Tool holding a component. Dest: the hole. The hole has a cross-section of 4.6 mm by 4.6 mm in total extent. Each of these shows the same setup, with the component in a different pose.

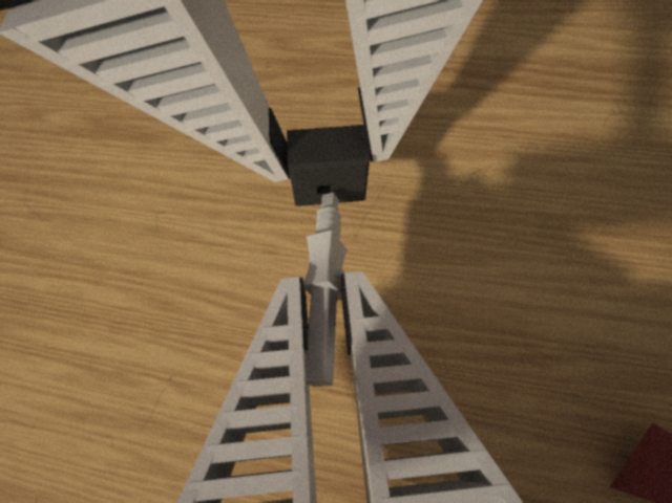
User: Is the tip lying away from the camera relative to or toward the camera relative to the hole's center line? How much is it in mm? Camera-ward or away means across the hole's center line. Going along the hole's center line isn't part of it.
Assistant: 0.3 mm away
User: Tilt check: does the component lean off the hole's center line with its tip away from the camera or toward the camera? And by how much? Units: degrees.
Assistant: 4° away
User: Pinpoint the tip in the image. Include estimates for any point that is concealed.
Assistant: [330, 197]

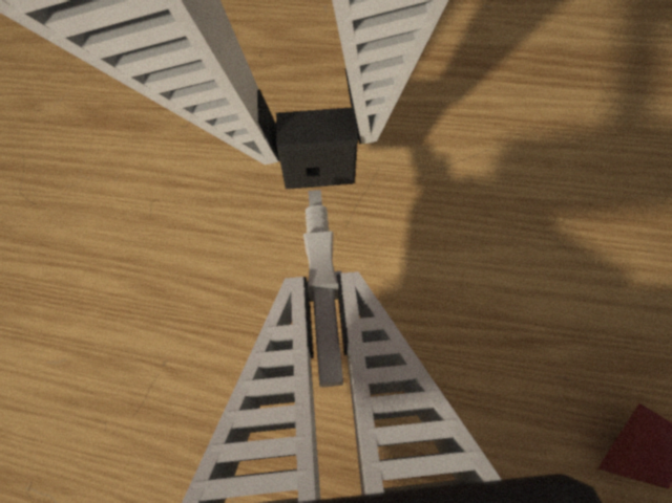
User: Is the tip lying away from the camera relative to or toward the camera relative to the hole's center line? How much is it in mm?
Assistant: 0.0 mm
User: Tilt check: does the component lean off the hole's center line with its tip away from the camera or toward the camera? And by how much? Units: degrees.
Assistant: 0°
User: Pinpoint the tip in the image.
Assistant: [314, 193]

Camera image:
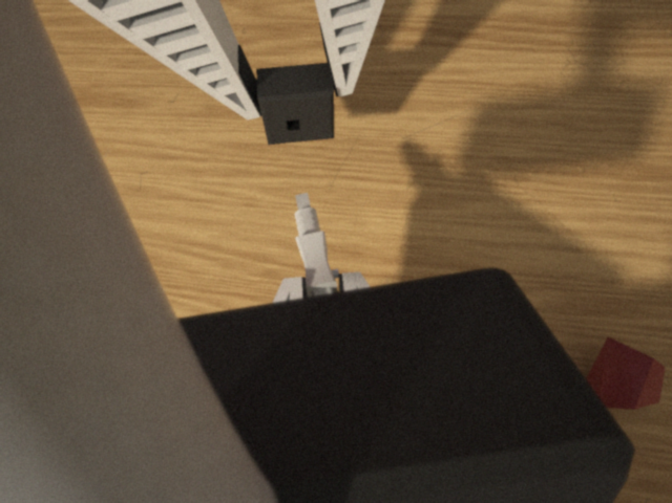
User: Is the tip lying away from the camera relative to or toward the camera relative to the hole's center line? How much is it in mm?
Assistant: 3.6 mm away
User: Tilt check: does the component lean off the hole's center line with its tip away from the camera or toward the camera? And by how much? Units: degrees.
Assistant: 1° away
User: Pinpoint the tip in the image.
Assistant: [302, 197]

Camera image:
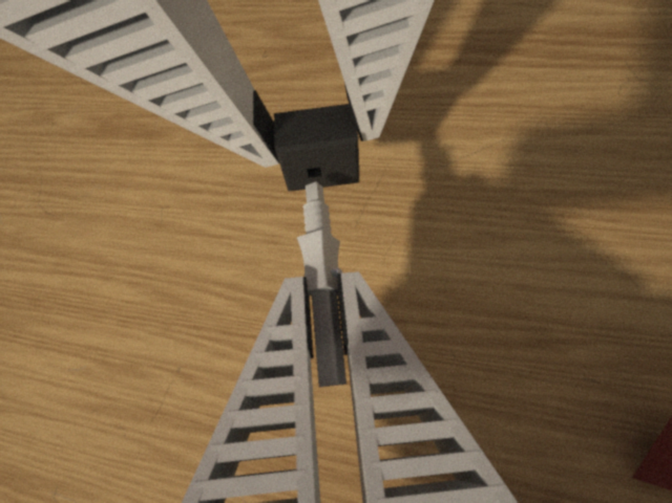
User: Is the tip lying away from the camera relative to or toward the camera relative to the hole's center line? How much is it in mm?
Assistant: 1.2 mm toward
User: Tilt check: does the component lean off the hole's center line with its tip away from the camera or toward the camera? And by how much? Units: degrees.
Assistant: 8° toward
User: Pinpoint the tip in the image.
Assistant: [314, 186]

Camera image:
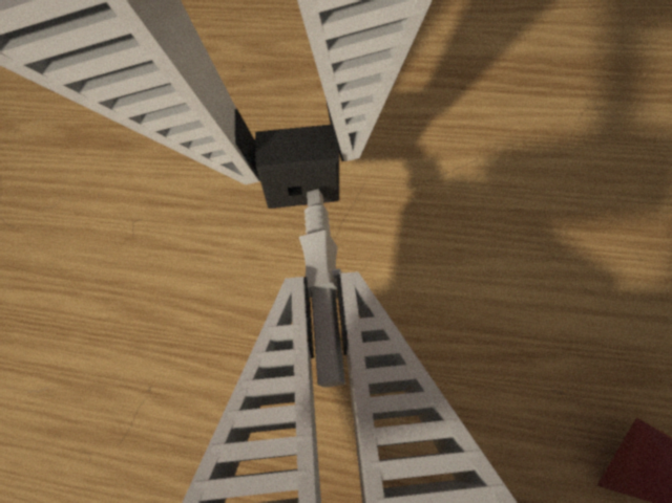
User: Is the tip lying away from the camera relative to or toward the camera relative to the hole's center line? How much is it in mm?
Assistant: 0.2 mm toward
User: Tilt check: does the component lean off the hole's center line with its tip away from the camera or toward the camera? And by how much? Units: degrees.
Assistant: 1° toward
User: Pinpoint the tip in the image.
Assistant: [314, 193]

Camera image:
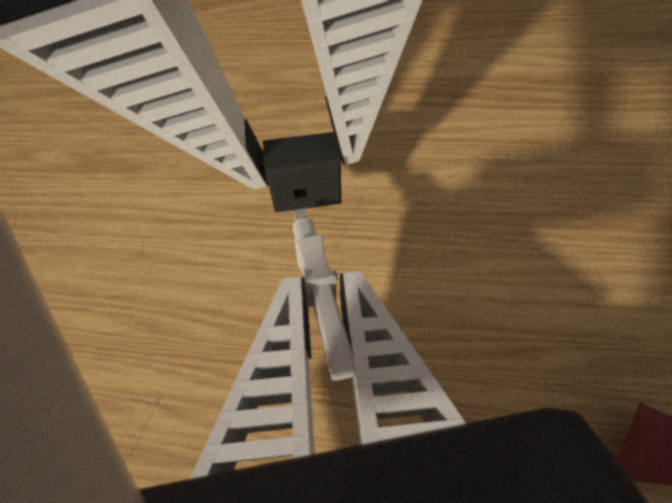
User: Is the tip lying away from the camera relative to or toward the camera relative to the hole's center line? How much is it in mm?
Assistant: 1.2 mm away
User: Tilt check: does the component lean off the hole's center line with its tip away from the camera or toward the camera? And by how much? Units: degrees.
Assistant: 9° away
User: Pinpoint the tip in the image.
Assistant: [299, 213]

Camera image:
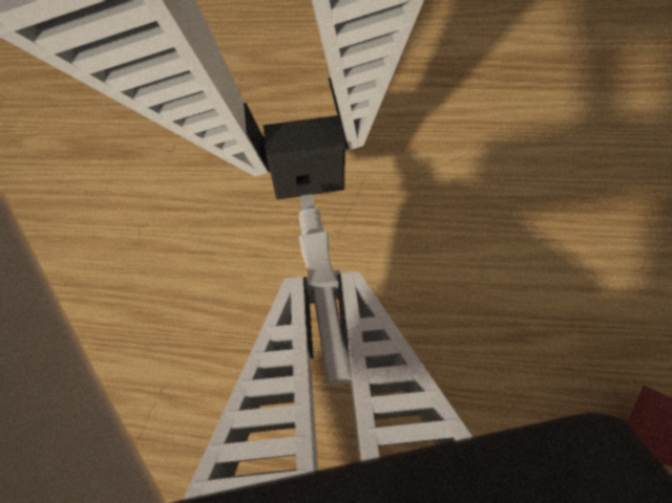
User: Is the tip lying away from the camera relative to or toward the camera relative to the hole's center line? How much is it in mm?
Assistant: 0.0 mm
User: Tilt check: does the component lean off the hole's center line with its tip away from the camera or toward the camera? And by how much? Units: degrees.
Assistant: 0°
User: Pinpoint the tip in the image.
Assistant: [306, 198]

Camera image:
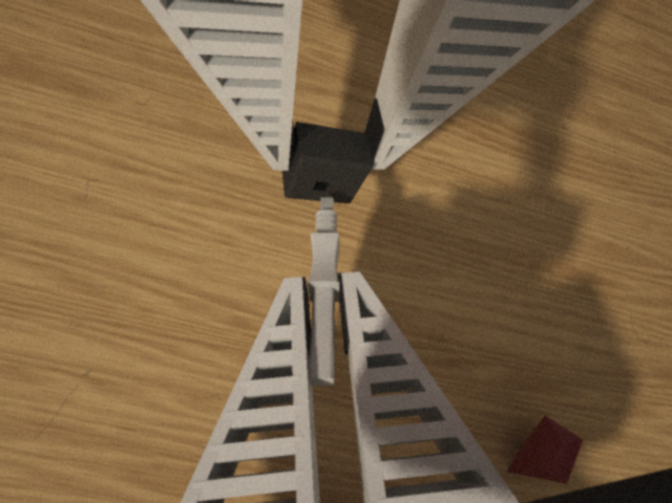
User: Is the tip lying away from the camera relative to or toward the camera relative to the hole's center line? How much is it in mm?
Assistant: 0.5 mm away
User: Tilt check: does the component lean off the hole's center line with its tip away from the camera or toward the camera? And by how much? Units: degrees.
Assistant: 8° away
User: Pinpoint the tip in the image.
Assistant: [327, 201]
